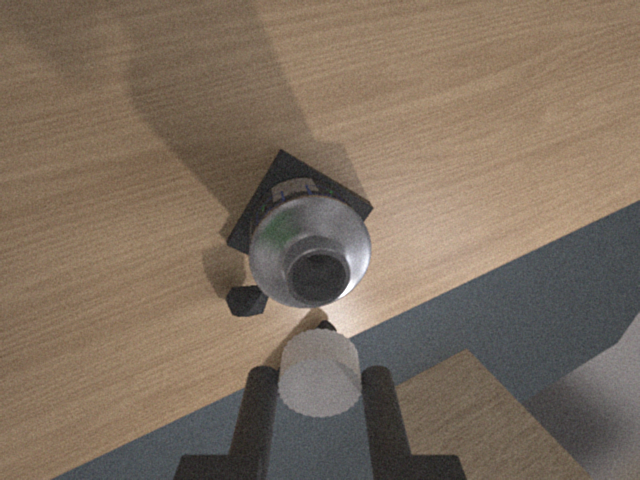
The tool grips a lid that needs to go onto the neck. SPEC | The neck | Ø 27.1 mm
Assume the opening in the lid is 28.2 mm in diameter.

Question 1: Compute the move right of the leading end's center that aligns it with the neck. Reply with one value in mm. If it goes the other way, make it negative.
+8.6
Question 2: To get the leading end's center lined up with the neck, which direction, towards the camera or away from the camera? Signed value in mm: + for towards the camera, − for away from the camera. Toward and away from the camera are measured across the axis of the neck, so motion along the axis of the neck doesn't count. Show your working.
Leading end at (320, 358), neck at (319, 278)
Gap along the axis ≈ 3.1 mm
Pushed straight on, it lands at (318, 353)
Its miss has a component of 71.3 px away from the camera
Scale that way ≈ 1.86 px/mm
Offset = 71.3 / 1.86 = 38.3 mm
=> +38.3
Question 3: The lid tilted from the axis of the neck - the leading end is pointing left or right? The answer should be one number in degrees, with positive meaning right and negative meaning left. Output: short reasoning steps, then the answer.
Leading end at (320, 358)
10 mm back along its center line: (320, 376)
If it were straight, that would be at (324, 375)
The difference has a component of 4.2 px left
At about 2.4 px/mm, that's 4.2 / 2.4 = 1.8 mm
Its rear end leans asin(1.8 / 10) = 10° that way, so its leading end points right
=> +10
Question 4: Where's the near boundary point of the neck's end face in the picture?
(312, 251)
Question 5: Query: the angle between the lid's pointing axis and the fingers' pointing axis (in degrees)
0°
